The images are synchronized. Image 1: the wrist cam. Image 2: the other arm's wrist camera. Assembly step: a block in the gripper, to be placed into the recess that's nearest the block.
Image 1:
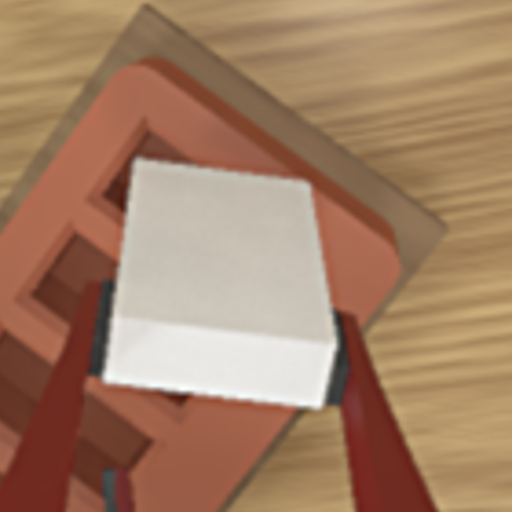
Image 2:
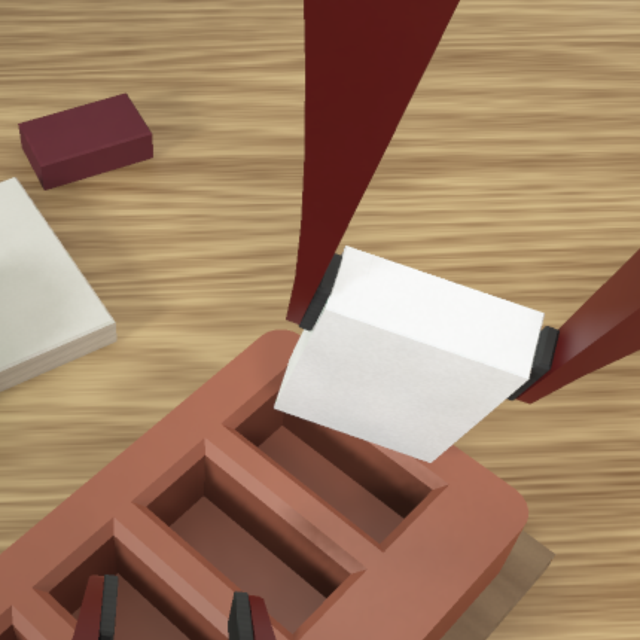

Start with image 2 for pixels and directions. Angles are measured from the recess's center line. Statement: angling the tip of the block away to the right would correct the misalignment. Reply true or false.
true
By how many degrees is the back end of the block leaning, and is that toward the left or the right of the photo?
9°, toward the right.
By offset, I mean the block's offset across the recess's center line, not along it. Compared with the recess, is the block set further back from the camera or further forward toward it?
Further back
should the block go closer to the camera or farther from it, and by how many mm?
closer to the camera, 6.8 mm
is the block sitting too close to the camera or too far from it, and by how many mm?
too far from the camera, 6.8 mm
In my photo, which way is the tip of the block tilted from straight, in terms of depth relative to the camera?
Away from the camera
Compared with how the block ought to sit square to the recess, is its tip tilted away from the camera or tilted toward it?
Away from the camera
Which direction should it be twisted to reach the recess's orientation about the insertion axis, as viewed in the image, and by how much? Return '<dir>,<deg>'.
clockwise,26
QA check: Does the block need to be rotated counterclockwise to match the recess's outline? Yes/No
No
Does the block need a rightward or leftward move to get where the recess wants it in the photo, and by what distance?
Leftward, 3.2 mm
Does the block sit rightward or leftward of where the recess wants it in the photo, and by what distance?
Rightward, 3.2 mm
